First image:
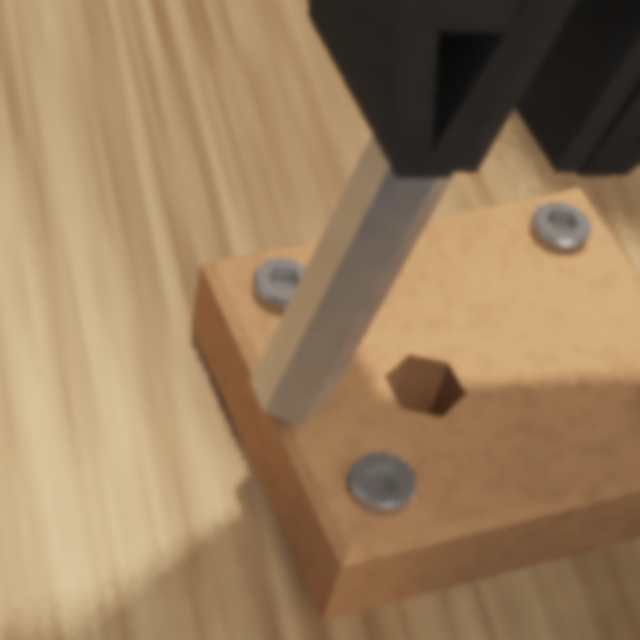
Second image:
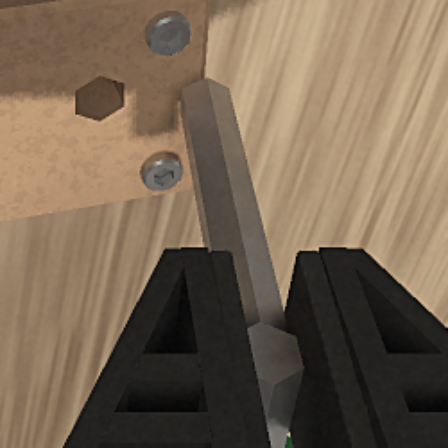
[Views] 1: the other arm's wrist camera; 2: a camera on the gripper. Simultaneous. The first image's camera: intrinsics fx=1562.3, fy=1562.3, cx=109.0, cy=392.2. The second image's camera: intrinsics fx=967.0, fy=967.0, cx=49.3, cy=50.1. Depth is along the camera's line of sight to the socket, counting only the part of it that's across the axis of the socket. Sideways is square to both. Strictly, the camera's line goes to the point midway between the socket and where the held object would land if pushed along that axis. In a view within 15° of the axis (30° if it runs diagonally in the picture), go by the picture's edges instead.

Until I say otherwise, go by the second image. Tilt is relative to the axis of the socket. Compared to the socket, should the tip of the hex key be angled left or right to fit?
Left.

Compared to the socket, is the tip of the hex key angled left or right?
Right.

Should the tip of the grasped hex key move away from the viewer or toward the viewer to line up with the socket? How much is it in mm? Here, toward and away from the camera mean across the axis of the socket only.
5.4 mm toward

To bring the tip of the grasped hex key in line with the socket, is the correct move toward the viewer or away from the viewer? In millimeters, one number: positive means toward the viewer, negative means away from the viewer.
+5.4
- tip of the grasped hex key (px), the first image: (286, 397)
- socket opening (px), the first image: (425, 385)
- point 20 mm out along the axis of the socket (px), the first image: (484, 221)
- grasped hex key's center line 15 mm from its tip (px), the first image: (352, 270)
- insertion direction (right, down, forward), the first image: [-0.06, 0.60, 0.80]
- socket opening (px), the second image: (99, 98)
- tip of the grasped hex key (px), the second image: (203, 96)
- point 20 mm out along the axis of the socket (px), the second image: (146, 214)
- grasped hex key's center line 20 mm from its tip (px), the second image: (228, 215)
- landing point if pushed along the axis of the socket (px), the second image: (199, 89)
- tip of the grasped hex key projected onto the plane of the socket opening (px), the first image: (283, 408)

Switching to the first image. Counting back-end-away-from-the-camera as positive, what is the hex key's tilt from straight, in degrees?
7 degrees

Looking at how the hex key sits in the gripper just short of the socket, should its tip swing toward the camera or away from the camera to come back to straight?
Its tip should swing 7° away from the camera.
